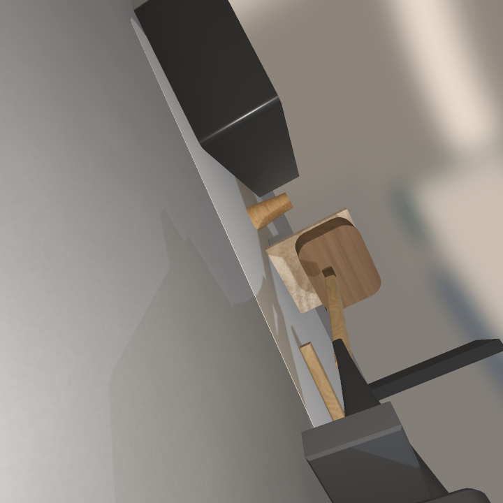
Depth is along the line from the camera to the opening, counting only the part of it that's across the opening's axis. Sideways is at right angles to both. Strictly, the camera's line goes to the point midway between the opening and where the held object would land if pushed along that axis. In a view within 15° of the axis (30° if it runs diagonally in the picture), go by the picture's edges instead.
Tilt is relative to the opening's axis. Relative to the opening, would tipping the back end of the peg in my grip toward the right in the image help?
Yes

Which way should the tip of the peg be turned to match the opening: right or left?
Left

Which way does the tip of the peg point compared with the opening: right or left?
Right
